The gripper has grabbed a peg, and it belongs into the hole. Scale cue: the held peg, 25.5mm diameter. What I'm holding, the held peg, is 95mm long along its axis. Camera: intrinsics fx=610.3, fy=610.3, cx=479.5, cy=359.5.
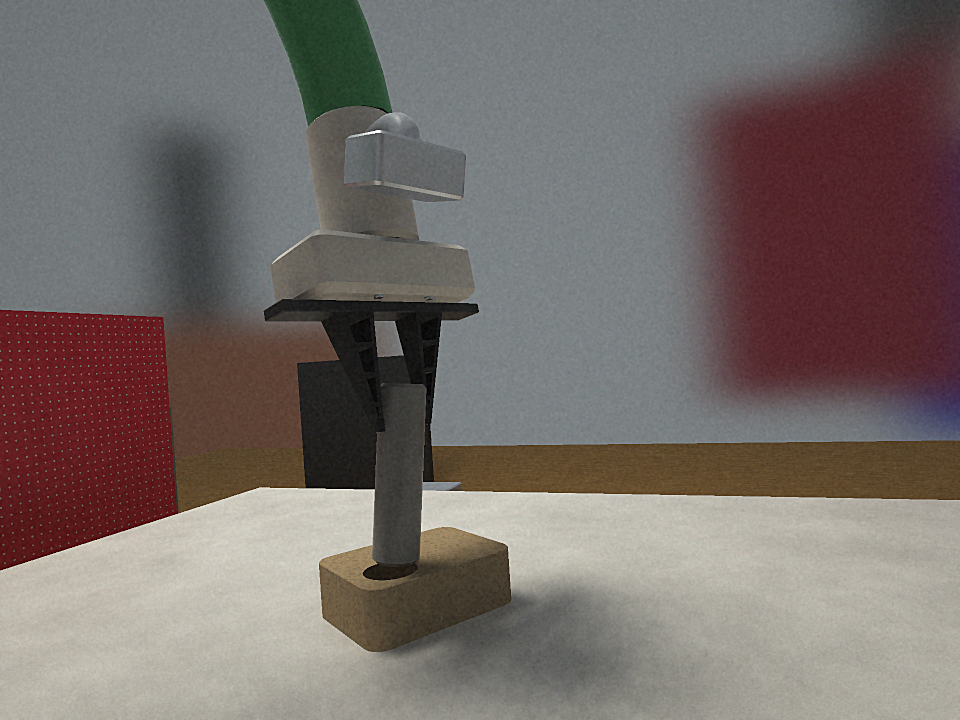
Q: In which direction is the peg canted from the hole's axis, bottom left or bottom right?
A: left
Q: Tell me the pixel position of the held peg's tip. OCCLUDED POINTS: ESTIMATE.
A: (395,560)
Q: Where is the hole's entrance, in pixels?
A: (390,570)
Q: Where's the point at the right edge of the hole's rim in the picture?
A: (417,566)
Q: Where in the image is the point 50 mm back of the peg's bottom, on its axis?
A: (399,466)
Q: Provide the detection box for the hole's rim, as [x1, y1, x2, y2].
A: [362, 560, 417, 580]
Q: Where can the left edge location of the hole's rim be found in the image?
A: (362,573)
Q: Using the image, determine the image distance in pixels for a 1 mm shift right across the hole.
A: 1.9
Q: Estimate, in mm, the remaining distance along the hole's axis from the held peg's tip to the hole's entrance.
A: 3.8 mm
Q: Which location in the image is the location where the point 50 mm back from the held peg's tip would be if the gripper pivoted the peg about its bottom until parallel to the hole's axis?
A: (389,467)
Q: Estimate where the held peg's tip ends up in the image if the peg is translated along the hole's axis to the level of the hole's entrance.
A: (396,567)
